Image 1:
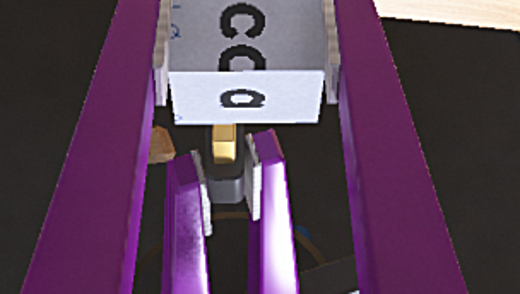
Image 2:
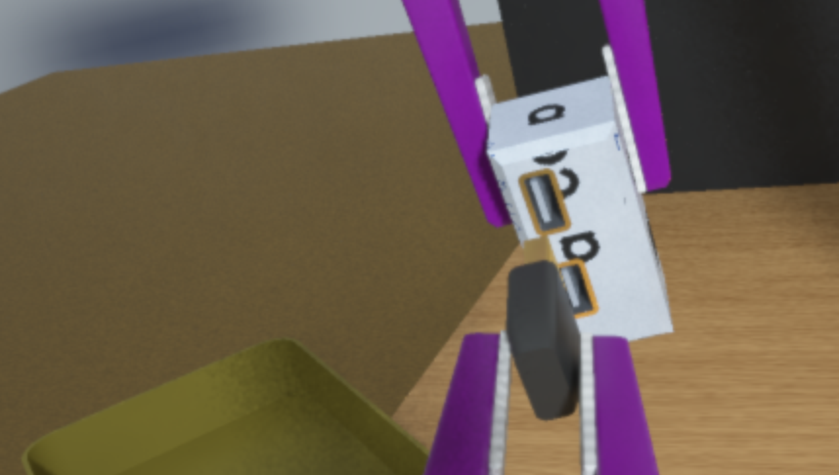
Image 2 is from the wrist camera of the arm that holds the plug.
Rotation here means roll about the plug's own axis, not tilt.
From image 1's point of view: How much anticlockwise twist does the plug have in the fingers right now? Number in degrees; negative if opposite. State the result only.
-17.2

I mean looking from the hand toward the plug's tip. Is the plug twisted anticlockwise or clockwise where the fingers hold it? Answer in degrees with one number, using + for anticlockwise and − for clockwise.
17.2

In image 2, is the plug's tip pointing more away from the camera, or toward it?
away

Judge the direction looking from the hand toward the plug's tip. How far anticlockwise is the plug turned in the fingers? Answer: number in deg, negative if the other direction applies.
17.2
